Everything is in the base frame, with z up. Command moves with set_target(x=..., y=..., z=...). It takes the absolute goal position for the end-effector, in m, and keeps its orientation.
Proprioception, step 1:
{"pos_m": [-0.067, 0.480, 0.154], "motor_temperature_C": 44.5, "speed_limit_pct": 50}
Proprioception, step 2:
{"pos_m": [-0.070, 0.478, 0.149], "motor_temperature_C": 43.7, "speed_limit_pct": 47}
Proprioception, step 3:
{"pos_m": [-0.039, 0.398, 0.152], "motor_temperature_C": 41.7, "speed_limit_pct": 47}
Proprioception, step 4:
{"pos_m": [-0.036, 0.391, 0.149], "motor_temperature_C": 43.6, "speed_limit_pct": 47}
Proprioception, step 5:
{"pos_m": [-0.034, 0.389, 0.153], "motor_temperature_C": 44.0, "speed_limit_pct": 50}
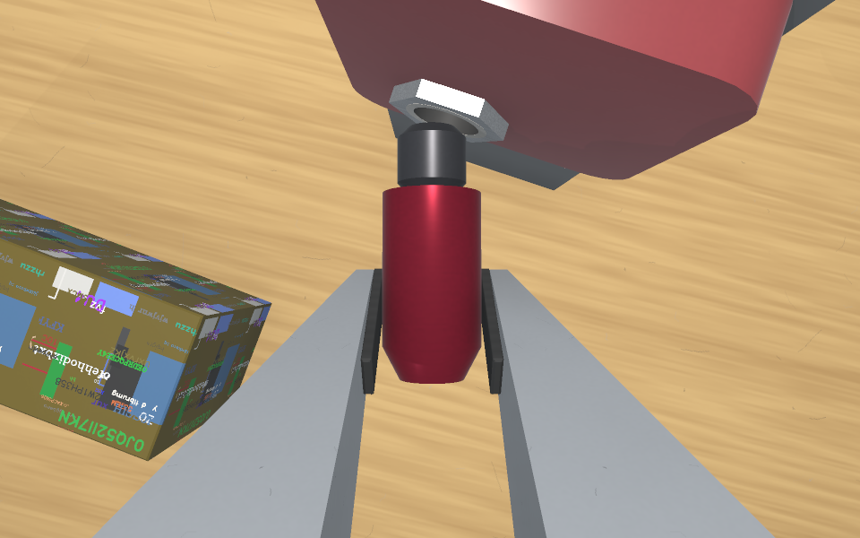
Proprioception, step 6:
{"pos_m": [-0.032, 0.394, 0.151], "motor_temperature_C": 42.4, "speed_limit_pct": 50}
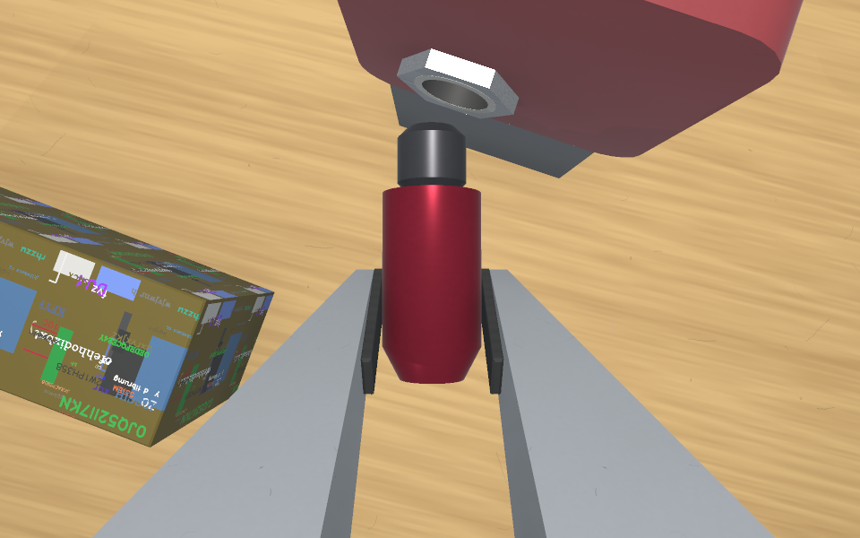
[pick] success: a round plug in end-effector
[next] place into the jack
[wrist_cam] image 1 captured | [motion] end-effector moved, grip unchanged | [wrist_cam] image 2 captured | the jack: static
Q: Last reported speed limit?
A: 50%
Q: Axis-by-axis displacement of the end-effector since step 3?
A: [0.007, -0.004, -0.001]
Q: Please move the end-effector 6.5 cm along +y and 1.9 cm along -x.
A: set_target(x=-0.051, y=0.459, z=0.151)
